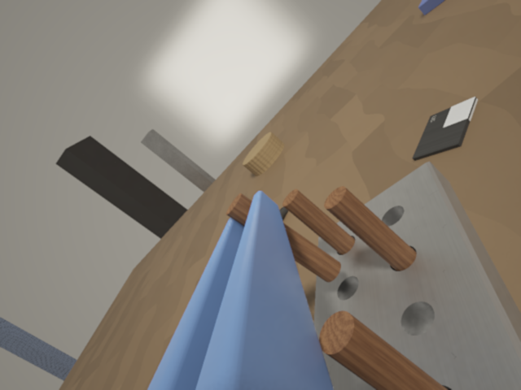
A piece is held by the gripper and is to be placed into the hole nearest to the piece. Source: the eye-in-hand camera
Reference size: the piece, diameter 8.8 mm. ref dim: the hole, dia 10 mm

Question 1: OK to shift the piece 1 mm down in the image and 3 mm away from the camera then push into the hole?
Not yet. That move goes the wrong way. Tilt the piece's tail end 4° up in the image and 2° towards the camera, pivoting on its leading end. Move the piece 1 mm down in the image and 3 mm towards the camera. Then slide it straight in.
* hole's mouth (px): (347,287)
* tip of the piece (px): (332,271)
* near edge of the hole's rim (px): (354,293)
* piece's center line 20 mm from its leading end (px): (290,242)
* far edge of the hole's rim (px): (341,282)
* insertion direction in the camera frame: [0.74, 0.62, 0.26]
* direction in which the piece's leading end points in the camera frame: [0.80, 0.56, 0.22]
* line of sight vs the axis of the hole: 55°
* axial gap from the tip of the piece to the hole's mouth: 7 mm
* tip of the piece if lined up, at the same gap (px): (333,276)
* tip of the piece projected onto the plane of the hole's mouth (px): (346,282)
